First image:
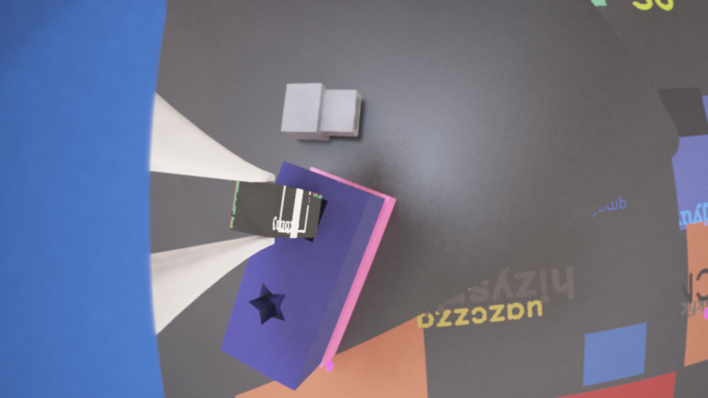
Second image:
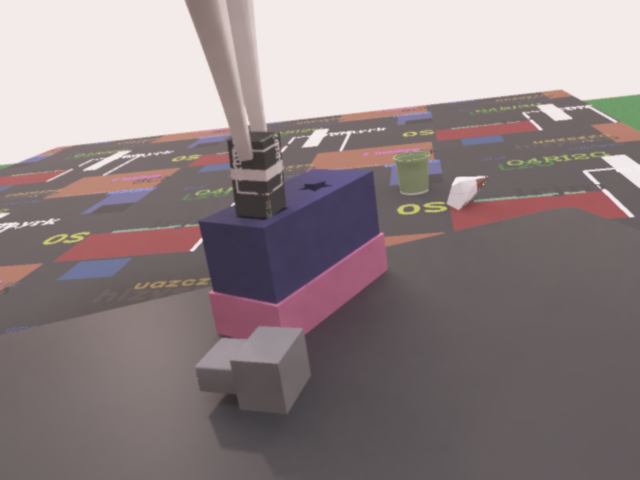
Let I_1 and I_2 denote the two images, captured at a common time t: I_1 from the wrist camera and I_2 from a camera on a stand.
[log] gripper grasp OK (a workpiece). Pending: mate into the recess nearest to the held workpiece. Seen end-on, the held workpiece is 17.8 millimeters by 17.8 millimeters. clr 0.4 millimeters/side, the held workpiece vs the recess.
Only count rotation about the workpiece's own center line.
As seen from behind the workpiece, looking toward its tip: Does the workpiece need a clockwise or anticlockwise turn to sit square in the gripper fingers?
Anticlockwise
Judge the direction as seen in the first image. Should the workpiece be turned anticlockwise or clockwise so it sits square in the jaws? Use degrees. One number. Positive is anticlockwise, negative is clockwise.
6
